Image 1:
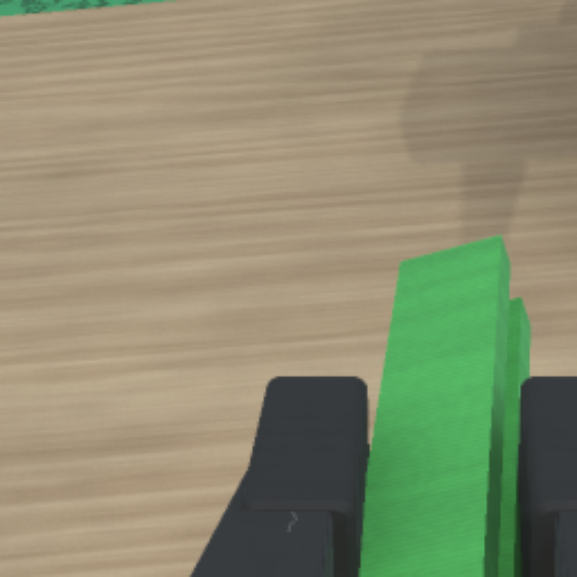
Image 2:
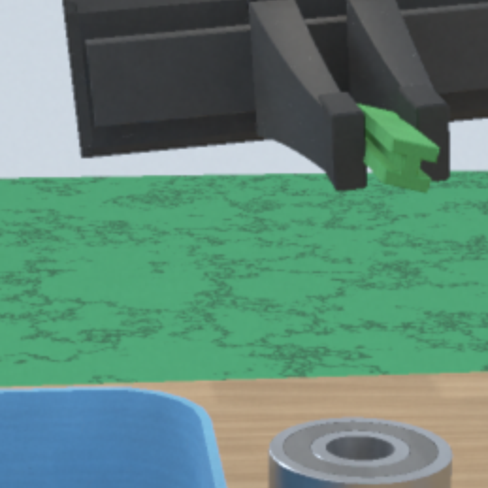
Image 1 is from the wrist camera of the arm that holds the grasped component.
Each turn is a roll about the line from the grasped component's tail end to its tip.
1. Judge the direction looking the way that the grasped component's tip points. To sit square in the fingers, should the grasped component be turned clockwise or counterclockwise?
Clockwise
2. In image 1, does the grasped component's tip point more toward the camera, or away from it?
Away
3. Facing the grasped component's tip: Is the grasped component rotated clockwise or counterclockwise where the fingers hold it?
Clockwise
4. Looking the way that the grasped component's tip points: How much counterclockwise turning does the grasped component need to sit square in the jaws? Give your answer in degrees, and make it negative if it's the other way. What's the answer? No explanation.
-17.9
